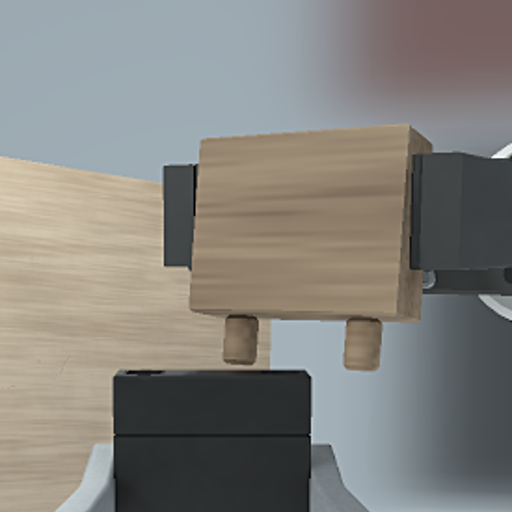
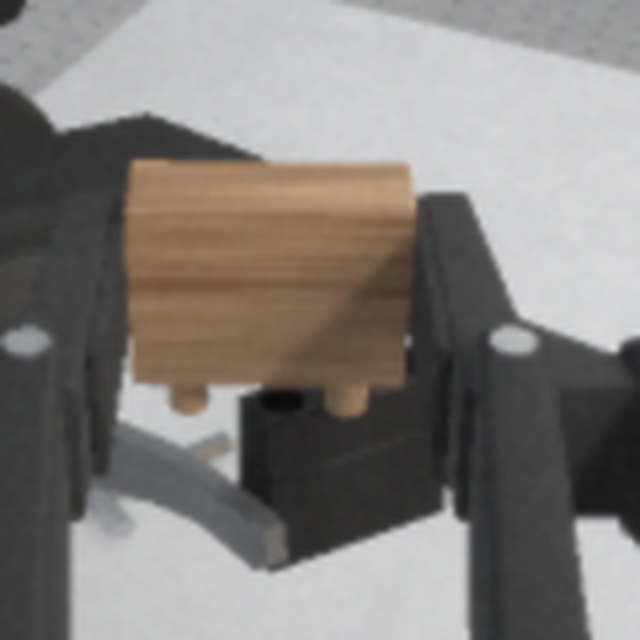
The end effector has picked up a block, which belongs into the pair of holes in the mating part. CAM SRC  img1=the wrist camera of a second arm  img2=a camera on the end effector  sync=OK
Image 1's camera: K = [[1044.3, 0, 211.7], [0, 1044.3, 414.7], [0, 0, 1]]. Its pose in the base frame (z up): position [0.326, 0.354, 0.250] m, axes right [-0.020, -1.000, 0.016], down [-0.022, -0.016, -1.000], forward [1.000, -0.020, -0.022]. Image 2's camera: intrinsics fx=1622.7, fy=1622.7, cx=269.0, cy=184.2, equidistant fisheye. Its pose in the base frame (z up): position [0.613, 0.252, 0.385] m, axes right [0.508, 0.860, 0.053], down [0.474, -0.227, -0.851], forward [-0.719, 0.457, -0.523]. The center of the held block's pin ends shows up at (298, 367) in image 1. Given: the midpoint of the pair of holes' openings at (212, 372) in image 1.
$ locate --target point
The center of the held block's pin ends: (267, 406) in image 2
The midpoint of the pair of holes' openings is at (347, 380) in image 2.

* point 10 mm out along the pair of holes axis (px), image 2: (349, 313)
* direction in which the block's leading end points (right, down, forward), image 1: [-0.07, 1.00, 0.01]
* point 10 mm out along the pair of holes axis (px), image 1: (212, 303)
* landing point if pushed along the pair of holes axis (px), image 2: (267, 410)
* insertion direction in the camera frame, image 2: [0.00, 0.91, 0.41]
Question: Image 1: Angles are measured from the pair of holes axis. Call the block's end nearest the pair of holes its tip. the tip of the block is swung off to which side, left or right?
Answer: left
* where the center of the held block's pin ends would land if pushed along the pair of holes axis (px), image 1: (298, 371)
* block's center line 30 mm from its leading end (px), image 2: (270, 211)
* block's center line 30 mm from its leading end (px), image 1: (312, 164)
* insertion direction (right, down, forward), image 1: [0.00, 0.99, 0.16]
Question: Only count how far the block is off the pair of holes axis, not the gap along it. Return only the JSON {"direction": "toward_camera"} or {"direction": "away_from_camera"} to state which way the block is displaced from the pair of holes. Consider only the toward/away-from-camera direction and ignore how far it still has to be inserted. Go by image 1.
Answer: {"direction": "away_from_camera"}
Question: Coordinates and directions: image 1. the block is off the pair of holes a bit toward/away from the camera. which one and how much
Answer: away, 1.6 mm
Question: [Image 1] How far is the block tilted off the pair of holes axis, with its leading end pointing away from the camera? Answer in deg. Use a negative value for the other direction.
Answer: -9
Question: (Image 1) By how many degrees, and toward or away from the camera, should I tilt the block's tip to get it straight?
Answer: 9 degrees, away from the camera.
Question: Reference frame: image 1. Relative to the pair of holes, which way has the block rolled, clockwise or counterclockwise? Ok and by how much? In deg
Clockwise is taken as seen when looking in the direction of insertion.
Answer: clockwise, 30°
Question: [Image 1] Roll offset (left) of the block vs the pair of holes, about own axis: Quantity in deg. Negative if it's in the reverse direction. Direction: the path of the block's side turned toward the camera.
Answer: 30
